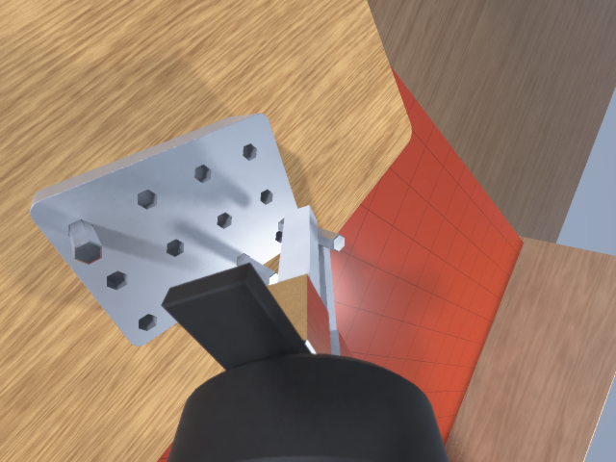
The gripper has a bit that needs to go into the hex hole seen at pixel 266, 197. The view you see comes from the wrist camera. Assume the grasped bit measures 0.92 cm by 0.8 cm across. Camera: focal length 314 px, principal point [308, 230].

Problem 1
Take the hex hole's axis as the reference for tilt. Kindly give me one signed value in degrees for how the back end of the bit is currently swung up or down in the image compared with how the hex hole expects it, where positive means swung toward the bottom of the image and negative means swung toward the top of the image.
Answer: -1.6°
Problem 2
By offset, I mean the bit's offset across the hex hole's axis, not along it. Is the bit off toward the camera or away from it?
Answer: away
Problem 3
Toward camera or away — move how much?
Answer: 6.3 mm toward the camera.
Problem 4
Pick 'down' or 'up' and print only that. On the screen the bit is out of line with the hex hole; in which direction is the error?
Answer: down
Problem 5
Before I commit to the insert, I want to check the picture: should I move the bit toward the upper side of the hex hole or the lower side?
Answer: Move it toward the upper side in the picture.
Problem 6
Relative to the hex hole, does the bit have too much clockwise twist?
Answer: No.
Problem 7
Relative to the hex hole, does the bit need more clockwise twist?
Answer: Yes.
